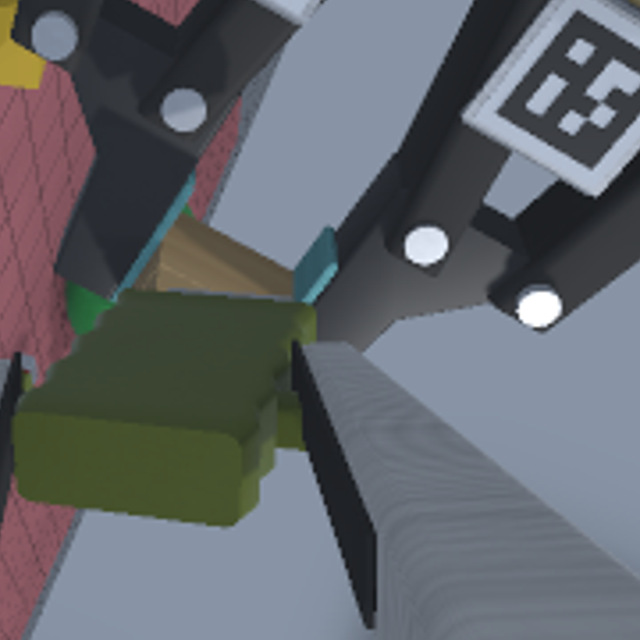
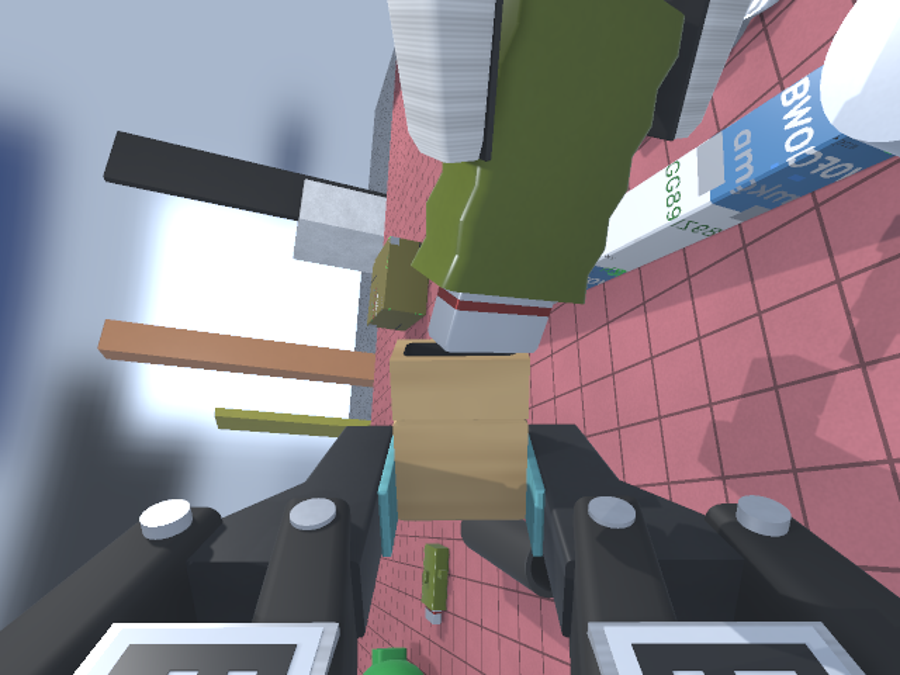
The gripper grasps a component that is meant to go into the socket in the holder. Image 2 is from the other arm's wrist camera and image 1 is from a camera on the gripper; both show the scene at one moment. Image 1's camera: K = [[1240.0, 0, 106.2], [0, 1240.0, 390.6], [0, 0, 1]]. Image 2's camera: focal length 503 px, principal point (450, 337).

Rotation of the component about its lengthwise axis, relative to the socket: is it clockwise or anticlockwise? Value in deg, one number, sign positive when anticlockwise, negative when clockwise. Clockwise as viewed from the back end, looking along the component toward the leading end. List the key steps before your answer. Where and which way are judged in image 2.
Across its leading end, its midline runs from (437, 343) to (523, 345)
Matched to the socket, that would run from (430, 330) to (535, 357)
So it's rolled about 32° anticlockwise
Final answer: 32
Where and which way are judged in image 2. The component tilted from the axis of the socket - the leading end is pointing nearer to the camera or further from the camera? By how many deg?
Further, 3°
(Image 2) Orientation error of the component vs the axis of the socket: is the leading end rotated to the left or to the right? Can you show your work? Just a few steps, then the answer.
Leading end at (483, 344)
30 mm back along its center line: (575, 50)
If it were straight, that would be at (483, 42)
The difference has a component of 90.1 px to the right
At about 10.79 px/mm, that's 90.1 / 10.79 = 8.4 mm
Its back end leans asin(8.4 / 30) = 16° that way, so its leading end points to the left
Final answer: Left
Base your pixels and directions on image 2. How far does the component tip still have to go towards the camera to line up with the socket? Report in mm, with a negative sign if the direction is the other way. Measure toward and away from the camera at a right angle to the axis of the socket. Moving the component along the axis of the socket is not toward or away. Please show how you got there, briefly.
Image 2: leading end at (483, 344), socket at (459, 348)
Image 1: leading end at (230, 311), socket at (204, 372)
Let g be the gap along the axis, d the offset away from image 2's camera, and s the offset to the right in image 2
s ≈ 2.9 mm
In image 2 it looks 0.5 mm out along the axis: 0.95 g + 0.31 d - 0.01 s = 0.5
In image 1 it looks -6.1 mm out along the axis: 0.56 g + 0.72 d - 0.4 s = -6.1
Solving: g = 3.7 mm, d = -9.8 mm
Final answer: -9.8
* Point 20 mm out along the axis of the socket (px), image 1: (196, 492)
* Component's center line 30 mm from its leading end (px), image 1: (144, 438)
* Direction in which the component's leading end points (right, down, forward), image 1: [0.31, -0.39, 0.87]
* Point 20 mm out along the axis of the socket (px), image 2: (457, 192)
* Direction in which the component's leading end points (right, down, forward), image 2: [-0.26, 0.90, 0.34]
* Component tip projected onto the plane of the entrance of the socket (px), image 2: (483, 375)
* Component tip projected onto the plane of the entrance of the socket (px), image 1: (231, 293)
